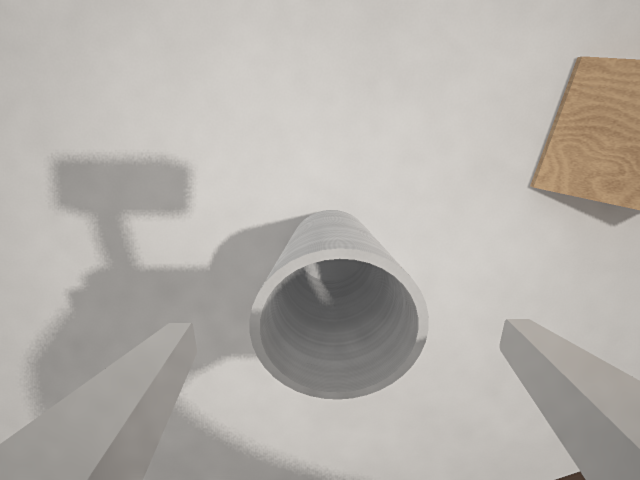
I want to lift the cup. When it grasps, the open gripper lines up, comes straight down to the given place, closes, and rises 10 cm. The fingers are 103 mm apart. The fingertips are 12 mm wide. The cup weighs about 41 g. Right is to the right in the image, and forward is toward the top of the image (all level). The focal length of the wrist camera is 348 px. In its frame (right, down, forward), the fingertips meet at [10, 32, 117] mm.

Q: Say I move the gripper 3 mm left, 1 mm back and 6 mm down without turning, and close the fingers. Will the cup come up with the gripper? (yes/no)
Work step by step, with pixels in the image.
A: Open fingertips: [191, 328] and [484, 325]
Their height above the table: 71 mm
Way in: clear.
The fingers overlap it by 3 mm from their tips.
Width at the pads: 60 mm
Once gripped, the pads press on it head-on.
Weight: about 41 g
Center of mass: [333, 278], 0 mm horizontally from the middle of where it's gripped
The pads can hold that.
Answer: yes
